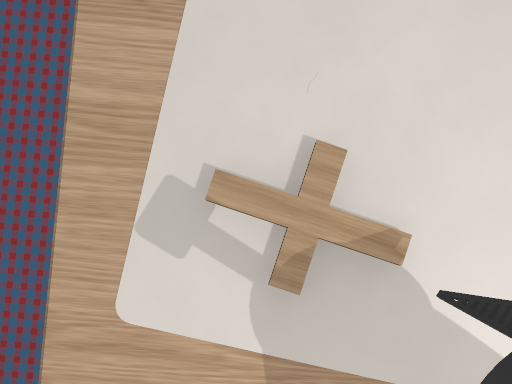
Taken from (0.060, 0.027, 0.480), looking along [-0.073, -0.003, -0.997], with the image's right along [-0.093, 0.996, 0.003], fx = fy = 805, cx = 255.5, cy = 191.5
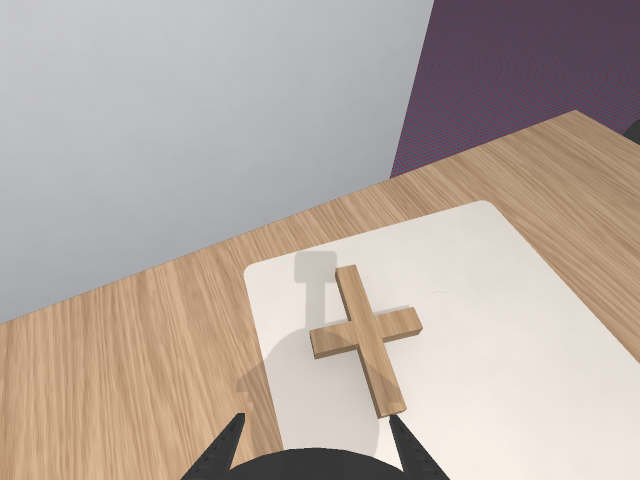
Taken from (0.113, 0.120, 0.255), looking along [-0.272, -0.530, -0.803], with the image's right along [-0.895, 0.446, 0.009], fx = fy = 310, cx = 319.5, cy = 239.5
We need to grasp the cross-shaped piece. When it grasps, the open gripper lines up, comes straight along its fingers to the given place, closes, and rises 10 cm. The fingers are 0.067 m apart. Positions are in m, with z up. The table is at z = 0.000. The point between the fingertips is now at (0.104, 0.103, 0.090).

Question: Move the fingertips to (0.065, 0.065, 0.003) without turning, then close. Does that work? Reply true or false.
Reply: false
